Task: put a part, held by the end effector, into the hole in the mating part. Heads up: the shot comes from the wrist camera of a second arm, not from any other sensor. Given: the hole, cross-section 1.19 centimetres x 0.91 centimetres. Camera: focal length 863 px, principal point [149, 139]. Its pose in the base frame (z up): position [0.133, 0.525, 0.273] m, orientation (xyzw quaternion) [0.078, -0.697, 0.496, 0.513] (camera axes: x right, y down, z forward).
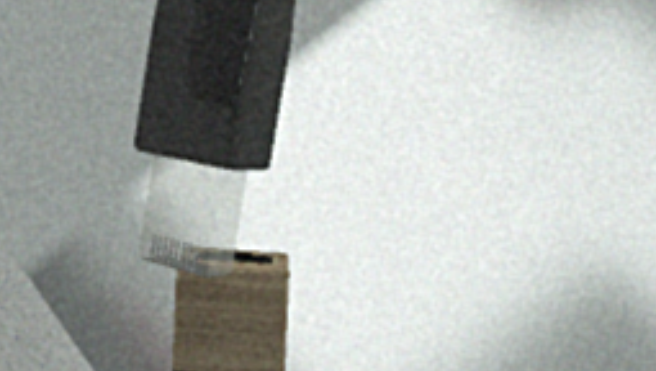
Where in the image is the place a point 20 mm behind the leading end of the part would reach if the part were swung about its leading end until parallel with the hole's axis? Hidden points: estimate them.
[189, 123]
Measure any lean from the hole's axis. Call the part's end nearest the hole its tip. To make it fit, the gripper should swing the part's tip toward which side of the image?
Right
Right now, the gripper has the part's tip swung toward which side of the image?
Left
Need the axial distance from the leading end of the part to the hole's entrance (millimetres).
1 mm
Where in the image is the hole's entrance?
[235, 257]
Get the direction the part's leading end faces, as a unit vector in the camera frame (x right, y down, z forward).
[-0.16, 0.99, 0.06]
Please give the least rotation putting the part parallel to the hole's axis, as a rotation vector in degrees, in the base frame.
[4, 5, 0]
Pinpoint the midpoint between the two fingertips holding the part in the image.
[217, 102]
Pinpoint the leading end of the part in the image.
[184, 266]
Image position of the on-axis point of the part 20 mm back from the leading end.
[206, 125]
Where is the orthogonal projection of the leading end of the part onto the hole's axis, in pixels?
[235, 250]
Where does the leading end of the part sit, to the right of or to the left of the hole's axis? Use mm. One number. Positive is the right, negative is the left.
-7
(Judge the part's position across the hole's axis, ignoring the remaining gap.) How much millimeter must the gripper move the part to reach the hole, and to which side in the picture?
7 mm to the right
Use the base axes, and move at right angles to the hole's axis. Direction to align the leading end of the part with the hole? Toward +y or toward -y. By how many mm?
-y, 7 mm
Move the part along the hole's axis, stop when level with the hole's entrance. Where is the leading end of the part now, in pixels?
[183, 274]
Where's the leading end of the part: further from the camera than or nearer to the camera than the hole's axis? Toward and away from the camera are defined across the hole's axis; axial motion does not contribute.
Nearer
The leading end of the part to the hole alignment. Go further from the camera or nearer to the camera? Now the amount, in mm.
Further, 14 mm
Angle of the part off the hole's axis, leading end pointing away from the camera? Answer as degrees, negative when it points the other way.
-1
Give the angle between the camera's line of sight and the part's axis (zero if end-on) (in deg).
79°
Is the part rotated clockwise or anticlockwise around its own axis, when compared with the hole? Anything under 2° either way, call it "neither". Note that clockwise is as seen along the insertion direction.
Clockwise
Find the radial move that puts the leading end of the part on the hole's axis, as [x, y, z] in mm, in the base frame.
[-12.4, -7.4, 7.3]
